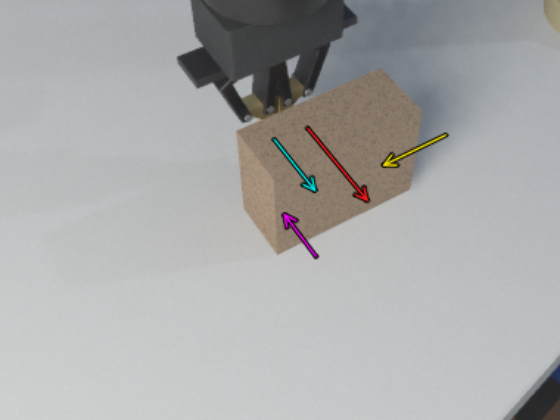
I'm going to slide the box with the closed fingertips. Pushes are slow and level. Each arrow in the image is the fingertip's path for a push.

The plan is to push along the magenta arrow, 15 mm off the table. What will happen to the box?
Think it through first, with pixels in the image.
The push goes from (316, 256) to (284, 214).
In the image, it goes mostly up.
The center of mass is at (328, 162). Projected to the push's height, it's at (328, 184).
The push's line passes left of the center of mass.
Pushing up, left of the center of mass, turns it clockwise.
Answer: It slides, and turns clockwise by about 20° (seen from above).
